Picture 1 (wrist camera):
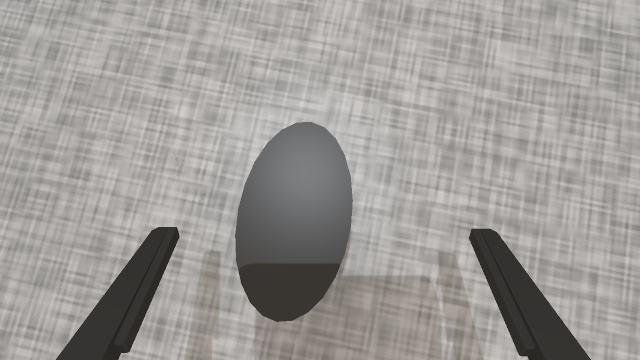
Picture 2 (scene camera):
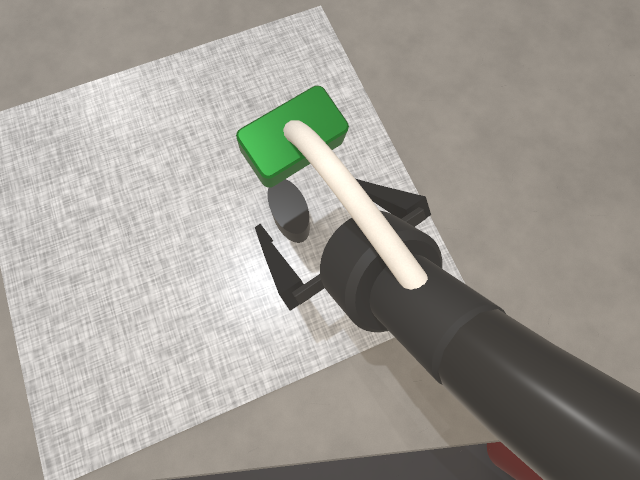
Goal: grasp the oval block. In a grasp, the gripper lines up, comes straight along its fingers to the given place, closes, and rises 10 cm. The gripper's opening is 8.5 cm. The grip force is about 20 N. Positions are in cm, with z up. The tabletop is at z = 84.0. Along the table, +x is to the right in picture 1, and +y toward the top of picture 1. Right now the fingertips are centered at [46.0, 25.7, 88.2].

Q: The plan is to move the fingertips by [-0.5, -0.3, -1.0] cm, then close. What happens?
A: It's held firmly, and lifts cleanly.
